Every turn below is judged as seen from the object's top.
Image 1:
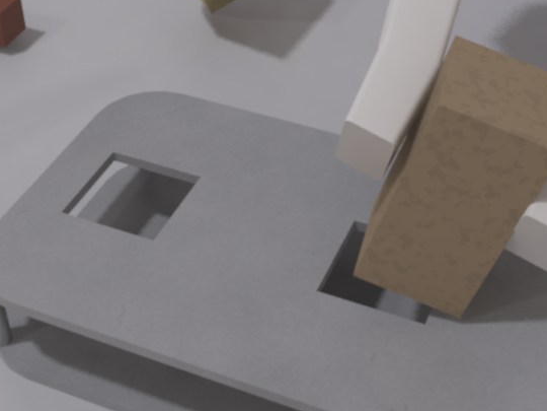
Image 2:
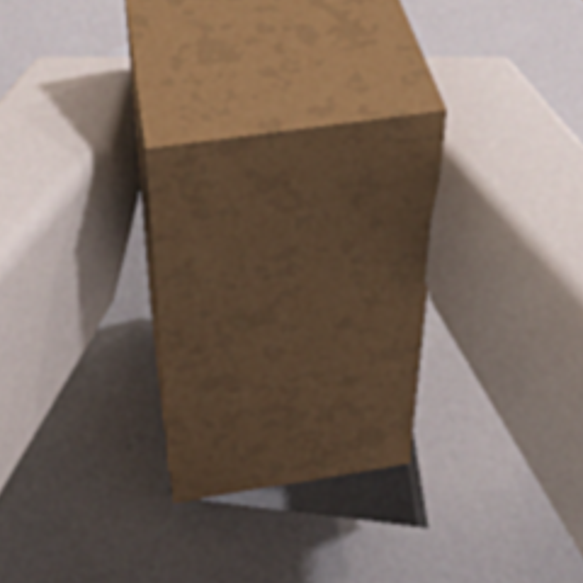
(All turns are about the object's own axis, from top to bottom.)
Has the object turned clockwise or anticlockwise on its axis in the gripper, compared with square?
Anticlockwise
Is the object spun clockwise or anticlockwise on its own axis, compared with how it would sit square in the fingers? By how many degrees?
Anticlockwise, 10 degrees
